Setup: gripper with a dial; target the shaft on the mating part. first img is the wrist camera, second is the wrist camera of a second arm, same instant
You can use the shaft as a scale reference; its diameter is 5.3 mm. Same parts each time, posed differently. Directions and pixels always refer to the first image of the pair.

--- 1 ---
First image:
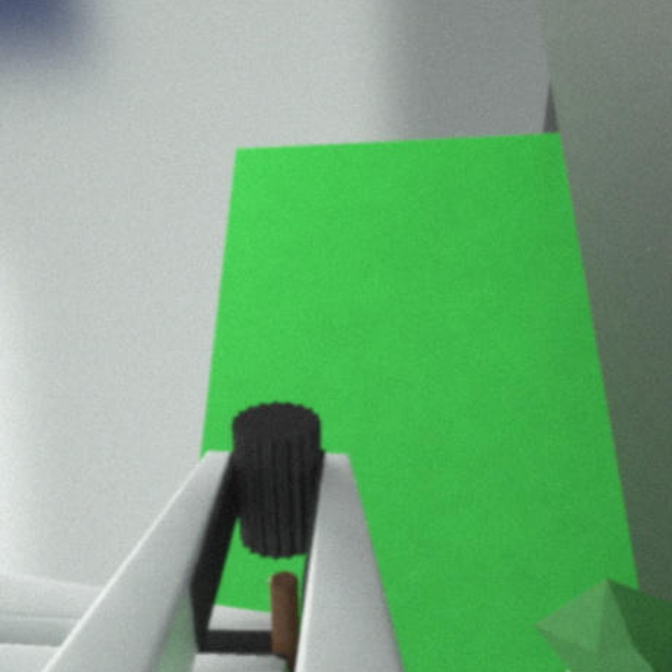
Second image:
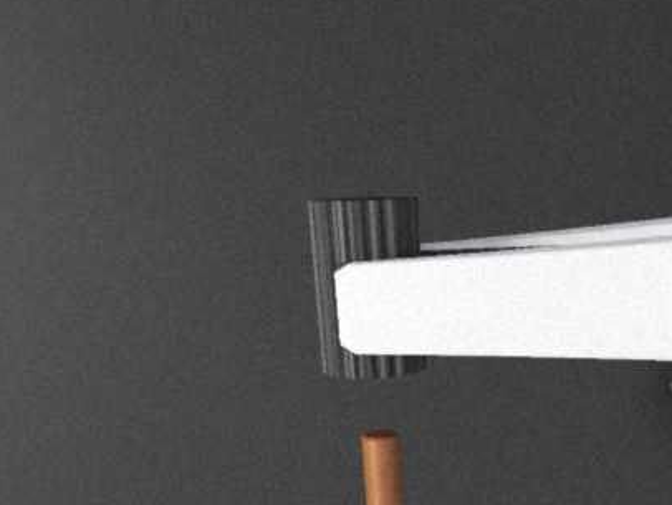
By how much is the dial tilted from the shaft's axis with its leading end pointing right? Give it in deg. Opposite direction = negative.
0

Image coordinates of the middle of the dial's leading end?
[281, 535]

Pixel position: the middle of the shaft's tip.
[283, 578]

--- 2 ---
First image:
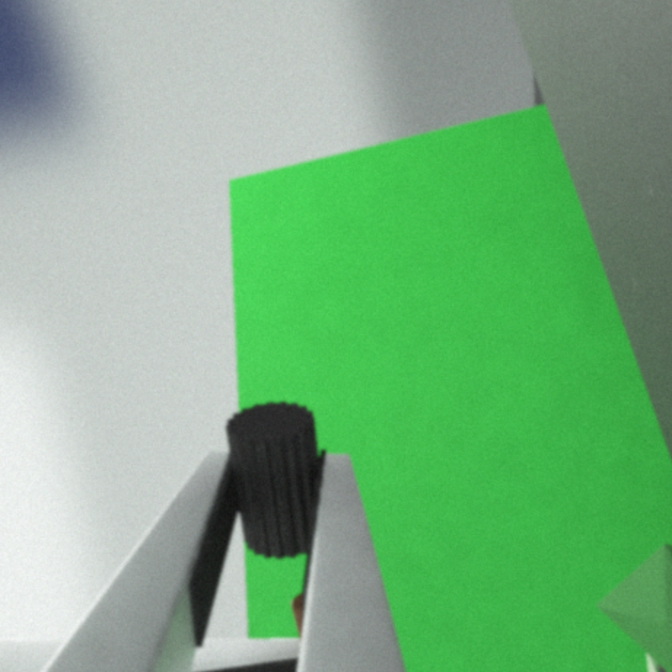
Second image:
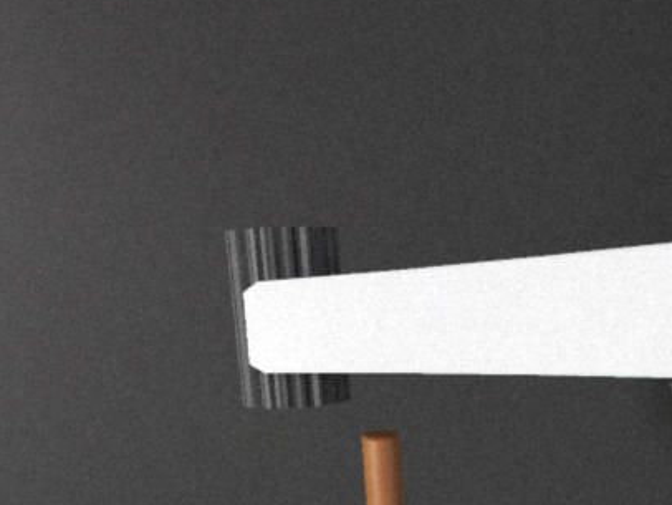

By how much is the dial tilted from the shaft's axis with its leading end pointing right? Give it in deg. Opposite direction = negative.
-5

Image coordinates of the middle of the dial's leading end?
[285, 535]

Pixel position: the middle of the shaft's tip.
[305, 599]

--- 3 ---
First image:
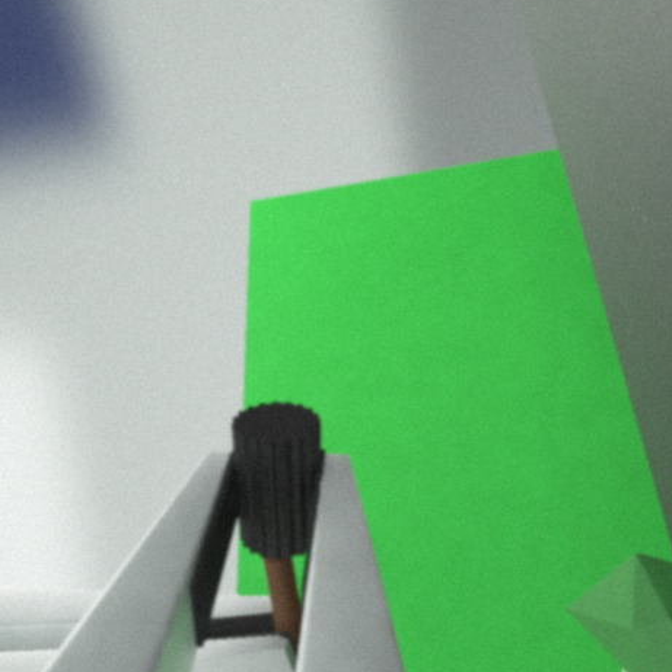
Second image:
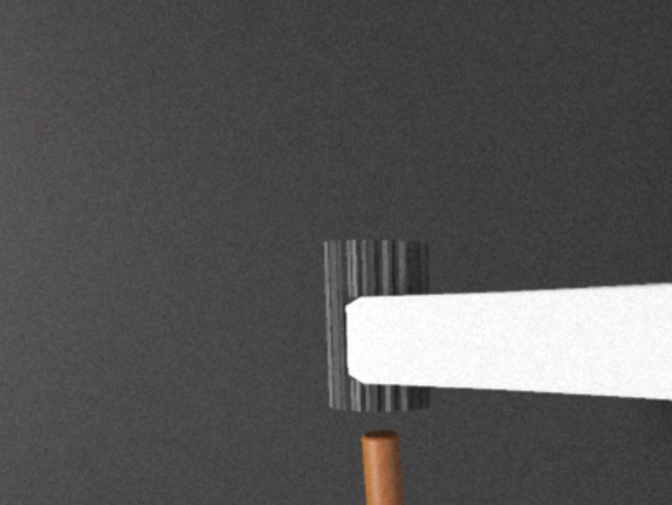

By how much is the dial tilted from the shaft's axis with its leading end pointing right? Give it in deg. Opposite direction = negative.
-6

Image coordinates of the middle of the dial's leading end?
[281, 535]

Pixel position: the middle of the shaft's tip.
[276, 553]

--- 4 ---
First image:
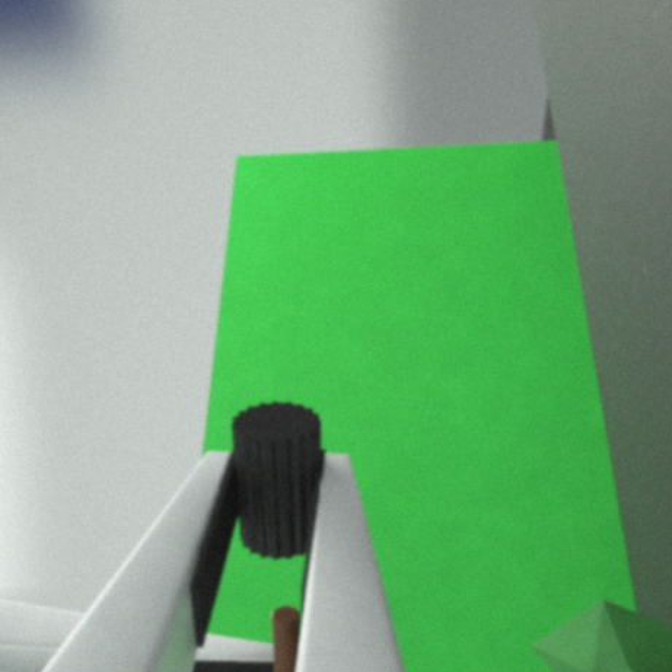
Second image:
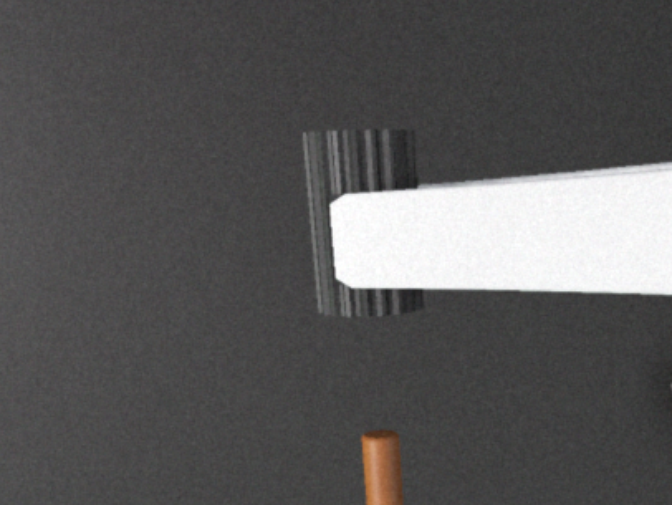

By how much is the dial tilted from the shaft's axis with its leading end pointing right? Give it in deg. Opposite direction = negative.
0

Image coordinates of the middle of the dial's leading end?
[281, 535]

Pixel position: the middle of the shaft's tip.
[285, 613]

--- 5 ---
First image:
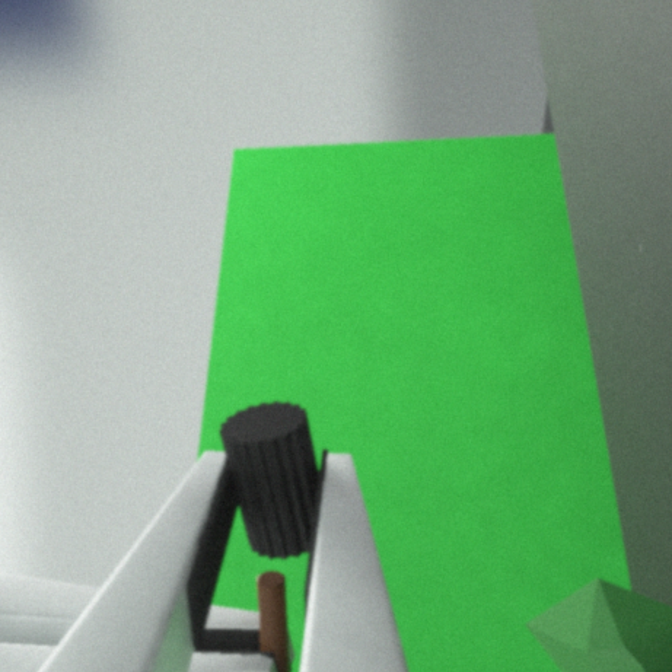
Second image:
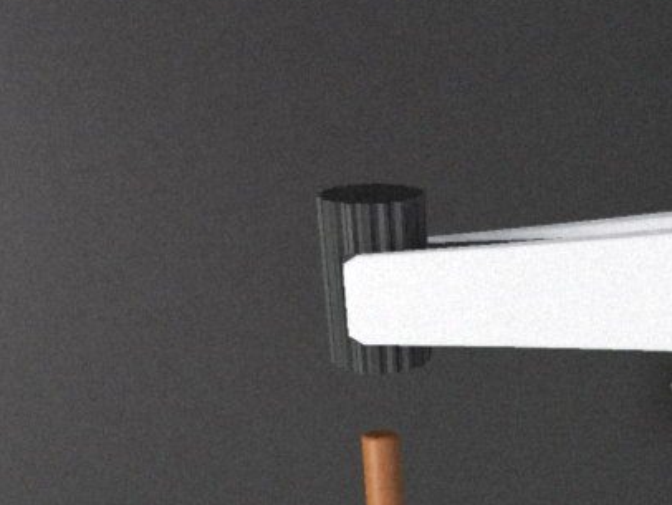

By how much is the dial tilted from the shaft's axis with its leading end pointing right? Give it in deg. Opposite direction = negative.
9

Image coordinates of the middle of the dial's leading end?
[289, 535]

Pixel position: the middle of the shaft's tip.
[271, 578]
